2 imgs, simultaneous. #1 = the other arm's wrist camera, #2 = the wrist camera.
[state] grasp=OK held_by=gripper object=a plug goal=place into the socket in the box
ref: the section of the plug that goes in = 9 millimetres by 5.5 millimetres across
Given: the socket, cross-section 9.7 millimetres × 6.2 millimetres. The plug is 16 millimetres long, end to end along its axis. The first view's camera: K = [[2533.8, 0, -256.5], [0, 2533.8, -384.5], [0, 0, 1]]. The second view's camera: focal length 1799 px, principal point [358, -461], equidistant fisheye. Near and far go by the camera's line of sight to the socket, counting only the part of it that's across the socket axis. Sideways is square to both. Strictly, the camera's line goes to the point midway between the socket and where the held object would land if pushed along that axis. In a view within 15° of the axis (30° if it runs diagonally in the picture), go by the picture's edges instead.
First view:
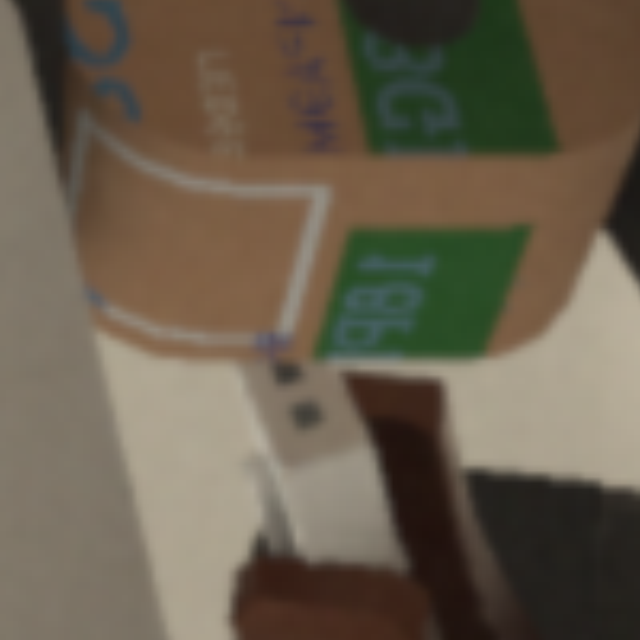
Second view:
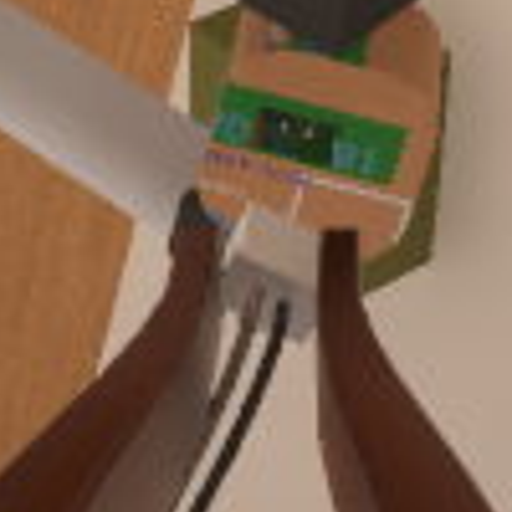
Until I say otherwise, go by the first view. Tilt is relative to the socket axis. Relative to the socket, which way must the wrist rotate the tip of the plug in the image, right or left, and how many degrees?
Right, 15 degrees

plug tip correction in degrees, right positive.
15

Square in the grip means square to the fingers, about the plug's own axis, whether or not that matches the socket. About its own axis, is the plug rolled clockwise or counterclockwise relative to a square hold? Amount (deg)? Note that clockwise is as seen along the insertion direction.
Clockwise, 28°

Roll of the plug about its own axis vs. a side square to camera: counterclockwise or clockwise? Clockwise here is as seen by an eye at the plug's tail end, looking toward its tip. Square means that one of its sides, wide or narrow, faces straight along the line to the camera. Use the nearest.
Clockwise

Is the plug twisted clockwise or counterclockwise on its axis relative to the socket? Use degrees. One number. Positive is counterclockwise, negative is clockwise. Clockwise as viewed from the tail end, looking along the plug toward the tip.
-13
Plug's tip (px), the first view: [296, 392]
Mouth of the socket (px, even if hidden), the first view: [348, 202]
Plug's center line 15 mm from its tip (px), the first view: [330, 513]
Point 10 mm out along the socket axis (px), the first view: [319, 304]
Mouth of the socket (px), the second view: [295, 137]
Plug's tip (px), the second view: [276, 238]
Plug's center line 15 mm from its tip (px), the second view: [270, 294]
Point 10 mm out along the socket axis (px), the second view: [286, 187]
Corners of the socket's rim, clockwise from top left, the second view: [260, 105], [342, 126], [329, 168], [248, 147]
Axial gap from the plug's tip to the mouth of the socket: 19.5 mm
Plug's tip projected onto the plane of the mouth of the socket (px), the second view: [295, 136]
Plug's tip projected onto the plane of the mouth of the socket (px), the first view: [351, 202]
